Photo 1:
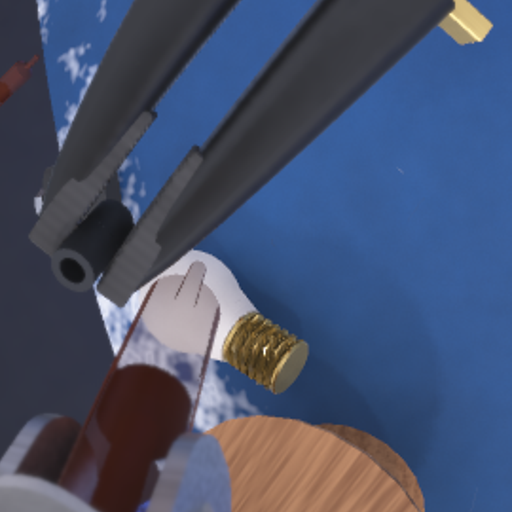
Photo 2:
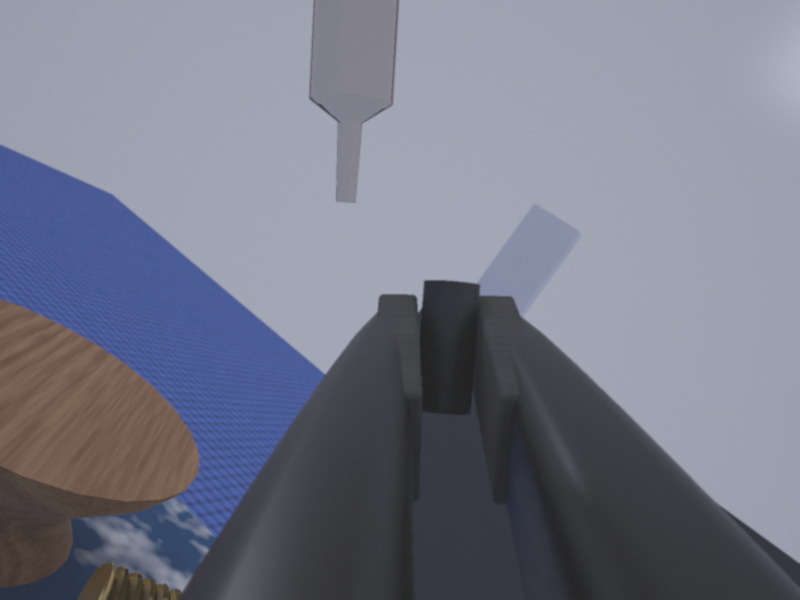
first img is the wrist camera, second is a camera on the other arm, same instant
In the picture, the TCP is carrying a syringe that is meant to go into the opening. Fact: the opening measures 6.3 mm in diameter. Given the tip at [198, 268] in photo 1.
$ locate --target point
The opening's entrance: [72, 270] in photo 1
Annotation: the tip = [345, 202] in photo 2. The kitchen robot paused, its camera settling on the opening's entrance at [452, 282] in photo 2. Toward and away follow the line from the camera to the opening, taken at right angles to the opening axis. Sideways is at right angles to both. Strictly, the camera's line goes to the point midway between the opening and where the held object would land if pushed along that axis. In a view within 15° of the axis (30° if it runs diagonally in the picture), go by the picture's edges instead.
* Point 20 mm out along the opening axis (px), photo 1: [29, 325]
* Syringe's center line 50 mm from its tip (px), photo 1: [129, 459]
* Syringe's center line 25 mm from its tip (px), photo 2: [355, 28]
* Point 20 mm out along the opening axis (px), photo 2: [460, 178]
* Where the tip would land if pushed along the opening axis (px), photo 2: [340, 258]
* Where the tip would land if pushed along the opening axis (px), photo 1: [210, 244]

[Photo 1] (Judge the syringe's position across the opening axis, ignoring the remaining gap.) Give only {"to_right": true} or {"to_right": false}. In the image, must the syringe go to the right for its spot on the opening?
{"to_right": false}

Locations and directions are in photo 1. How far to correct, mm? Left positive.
20 mm

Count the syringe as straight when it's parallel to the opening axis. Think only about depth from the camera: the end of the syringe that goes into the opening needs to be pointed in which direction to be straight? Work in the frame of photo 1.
Toward the camera

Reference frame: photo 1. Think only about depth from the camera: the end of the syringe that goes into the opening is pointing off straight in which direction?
Away from the camera

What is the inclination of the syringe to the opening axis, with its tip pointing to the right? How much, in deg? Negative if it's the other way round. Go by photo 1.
-1

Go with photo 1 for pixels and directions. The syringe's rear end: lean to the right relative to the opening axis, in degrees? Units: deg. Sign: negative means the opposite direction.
1

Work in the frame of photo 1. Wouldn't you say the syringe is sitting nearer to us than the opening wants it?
Yes

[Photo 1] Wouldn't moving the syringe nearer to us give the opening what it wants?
No

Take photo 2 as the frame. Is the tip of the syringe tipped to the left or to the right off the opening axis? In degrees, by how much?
Right, 1°

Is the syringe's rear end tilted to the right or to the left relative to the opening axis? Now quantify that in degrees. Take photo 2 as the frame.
Left, 1°
